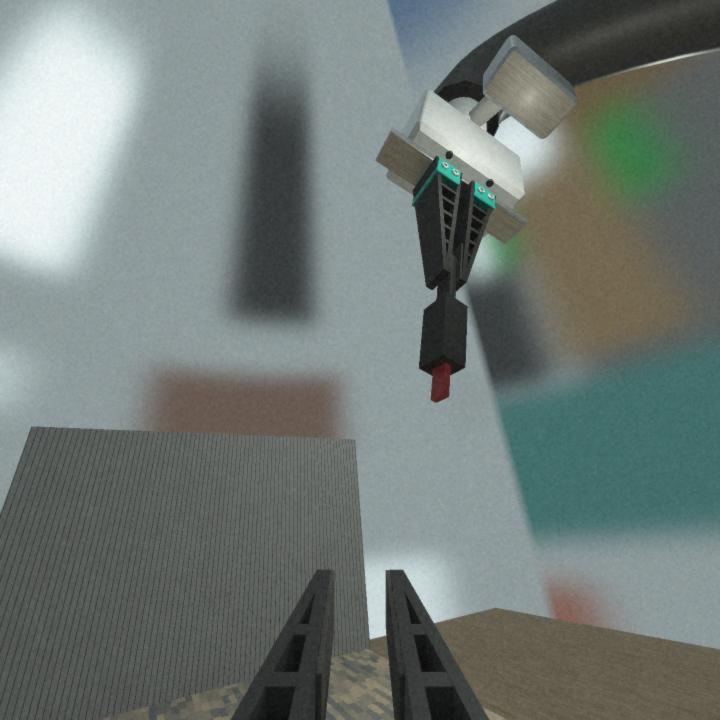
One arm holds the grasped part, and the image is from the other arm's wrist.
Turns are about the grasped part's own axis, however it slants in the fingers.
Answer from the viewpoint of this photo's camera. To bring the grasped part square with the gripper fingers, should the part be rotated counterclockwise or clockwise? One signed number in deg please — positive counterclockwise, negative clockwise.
5
